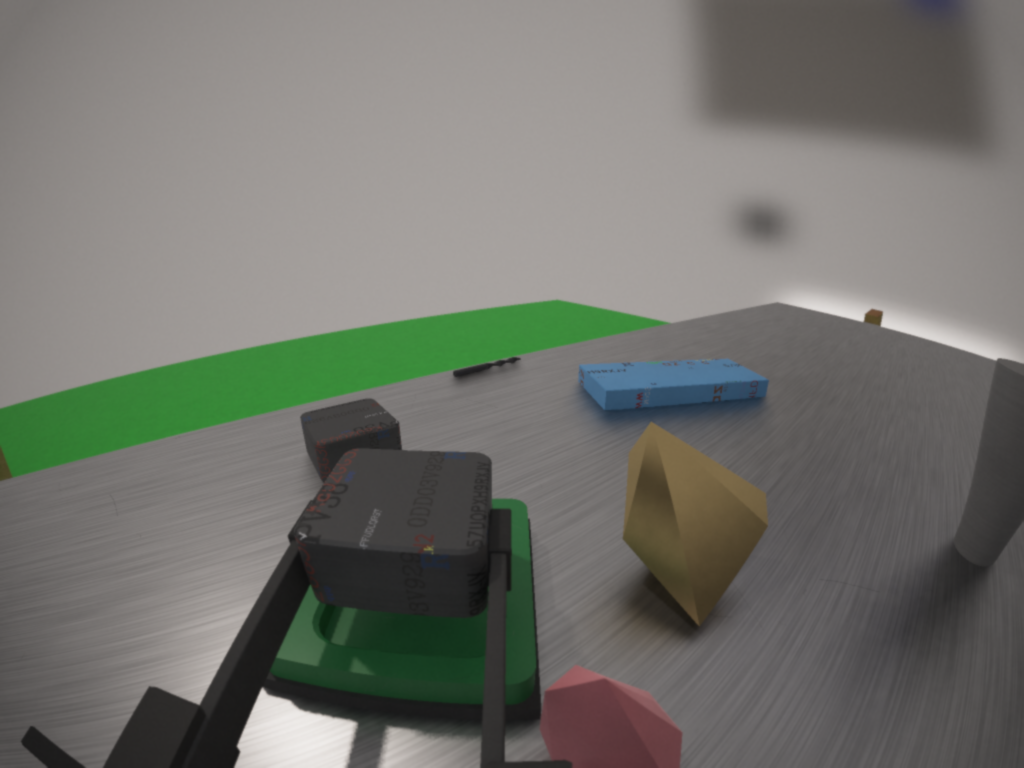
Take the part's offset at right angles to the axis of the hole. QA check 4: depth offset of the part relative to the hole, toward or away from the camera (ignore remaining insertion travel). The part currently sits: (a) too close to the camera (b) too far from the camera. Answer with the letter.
a
